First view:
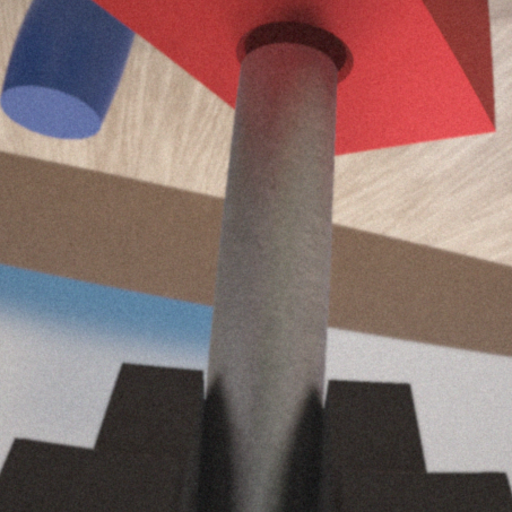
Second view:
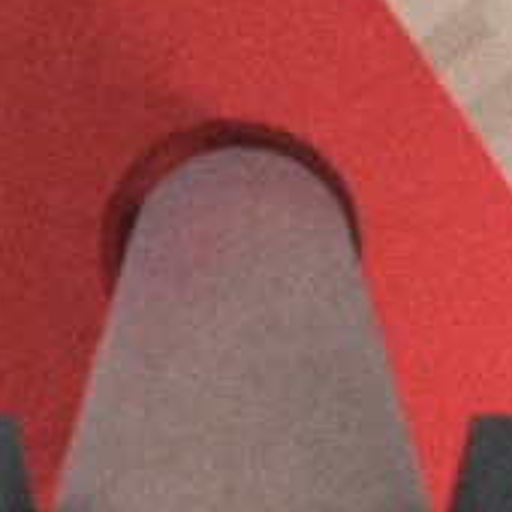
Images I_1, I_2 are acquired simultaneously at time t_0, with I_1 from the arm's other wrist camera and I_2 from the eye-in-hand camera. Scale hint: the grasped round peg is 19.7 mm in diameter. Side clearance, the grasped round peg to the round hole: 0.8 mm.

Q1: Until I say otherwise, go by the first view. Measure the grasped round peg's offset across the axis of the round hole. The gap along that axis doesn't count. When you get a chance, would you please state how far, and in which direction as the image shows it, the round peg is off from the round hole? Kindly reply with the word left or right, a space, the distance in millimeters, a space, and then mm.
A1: left 0.7 mm
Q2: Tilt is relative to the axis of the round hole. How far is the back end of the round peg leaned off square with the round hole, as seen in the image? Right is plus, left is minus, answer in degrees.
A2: 3°
